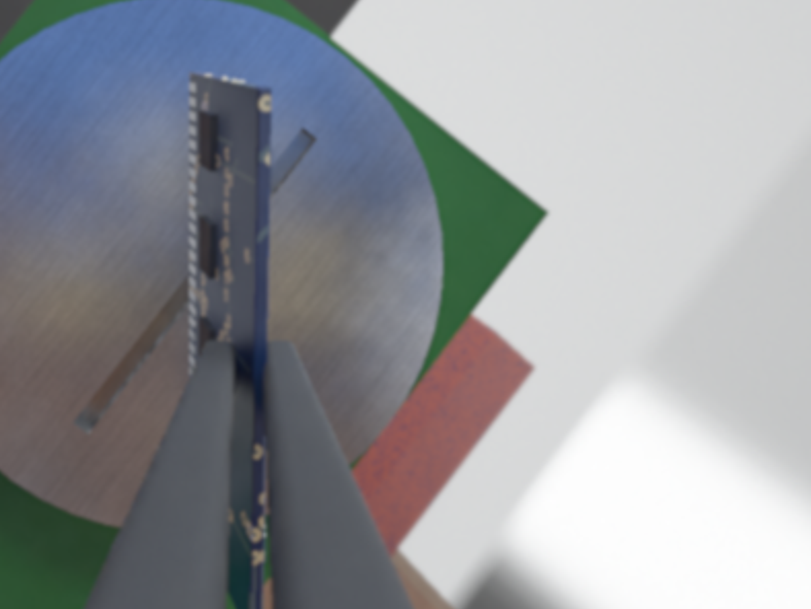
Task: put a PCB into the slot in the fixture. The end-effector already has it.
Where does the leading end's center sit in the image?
[194, 295]

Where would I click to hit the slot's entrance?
[195, 279]

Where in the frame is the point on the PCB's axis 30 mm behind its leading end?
[254, 373]

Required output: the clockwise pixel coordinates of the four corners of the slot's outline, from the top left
[302, 127], [317, 139], [88, 434], [72, 422]

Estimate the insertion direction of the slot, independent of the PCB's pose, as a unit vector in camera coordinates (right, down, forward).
[-0.07, -0.02, 1.00]

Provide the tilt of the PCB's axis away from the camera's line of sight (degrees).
22 degrees

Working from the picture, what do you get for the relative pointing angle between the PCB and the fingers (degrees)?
17 degrees

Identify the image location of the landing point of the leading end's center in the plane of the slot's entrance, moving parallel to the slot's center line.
[193, 269]

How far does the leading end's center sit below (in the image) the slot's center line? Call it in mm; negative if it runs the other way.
-1.8

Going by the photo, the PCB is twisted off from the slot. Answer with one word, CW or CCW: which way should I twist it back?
CW

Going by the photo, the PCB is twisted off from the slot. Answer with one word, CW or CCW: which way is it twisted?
CCW

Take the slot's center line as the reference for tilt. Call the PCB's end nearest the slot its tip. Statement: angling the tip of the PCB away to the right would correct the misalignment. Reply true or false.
true

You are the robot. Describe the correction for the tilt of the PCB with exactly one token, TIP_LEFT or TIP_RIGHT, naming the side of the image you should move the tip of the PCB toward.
TIP_RIGHT

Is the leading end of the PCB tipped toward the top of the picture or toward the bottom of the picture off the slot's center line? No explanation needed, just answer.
up

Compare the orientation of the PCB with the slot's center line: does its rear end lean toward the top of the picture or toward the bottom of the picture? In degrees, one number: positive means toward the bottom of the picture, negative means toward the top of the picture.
8
